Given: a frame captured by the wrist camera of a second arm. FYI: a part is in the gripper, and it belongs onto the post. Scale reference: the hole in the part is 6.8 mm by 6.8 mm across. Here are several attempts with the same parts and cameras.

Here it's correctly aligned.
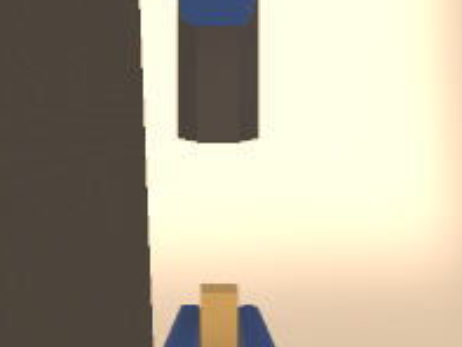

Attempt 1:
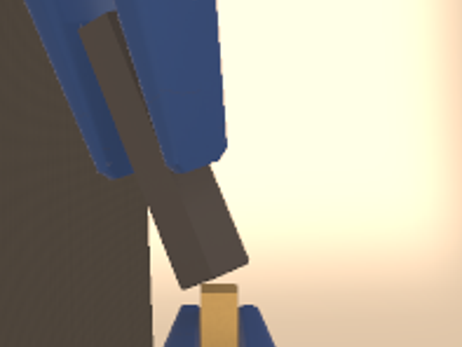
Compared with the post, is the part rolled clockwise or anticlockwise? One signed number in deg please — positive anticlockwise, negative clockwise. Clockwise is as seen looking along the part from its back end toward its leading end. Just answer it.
+29
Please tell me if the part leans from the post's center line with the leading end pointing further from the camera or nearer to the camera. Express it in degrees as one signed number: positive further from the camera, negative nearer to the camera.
-11
